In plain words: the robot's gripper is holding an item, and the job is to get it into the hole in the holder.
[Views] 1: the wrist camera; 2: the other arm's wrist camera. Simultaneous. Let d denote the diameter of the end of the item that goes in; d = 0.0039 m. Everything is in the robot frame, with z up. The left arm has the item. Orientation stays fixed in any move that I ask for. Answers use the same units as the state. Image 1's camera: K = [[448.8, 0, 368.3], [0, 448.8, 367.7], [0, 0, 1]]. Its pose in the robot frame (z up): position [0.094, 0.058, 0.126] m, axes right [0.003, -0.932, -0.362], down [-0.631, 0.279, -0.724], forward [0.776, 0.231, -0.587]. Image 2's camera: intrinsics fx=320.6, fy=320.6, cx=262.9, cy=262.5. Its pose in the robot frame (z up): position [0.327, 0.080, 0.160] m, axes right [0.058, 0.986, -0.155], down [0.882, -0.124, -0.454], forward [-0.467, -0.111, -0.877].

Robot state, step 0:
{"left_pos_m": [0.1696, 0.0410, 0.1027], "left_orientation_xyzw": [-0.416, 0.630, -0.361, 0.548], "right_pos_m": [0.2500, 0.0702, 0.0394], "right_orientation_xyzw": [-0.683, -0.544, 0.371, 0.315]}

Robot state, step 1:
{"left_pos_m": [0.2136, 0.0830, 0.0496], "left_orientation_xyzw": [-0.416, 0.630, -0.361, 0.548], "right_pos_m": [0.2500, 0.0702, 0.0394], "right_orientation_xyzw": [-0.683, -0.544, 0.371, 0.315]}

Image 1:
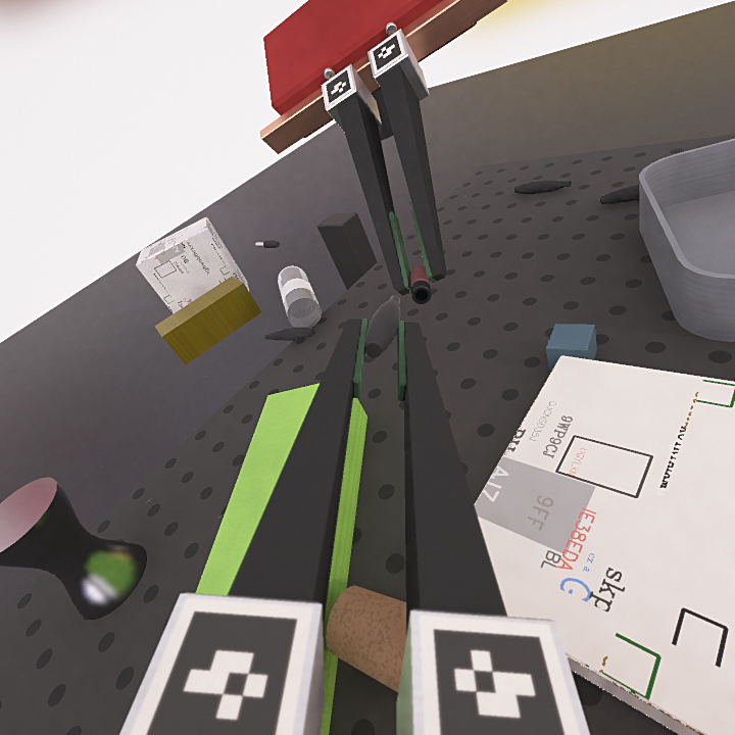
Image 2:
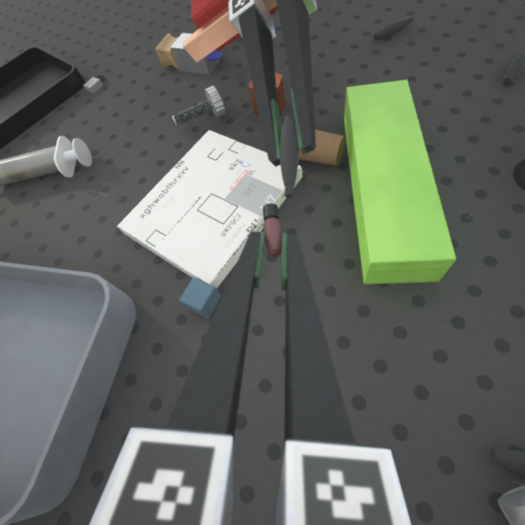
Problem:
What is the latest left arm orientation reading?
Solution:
[-0.416, 0.630, -0.361, 0.548]

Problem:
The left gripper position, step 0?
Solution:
[0.1696, 0.0410, 0.1027]

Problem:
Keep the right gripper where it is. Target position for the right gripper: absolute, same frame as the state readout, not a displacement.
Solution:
[0.2500, 0.0702, 0.0394]
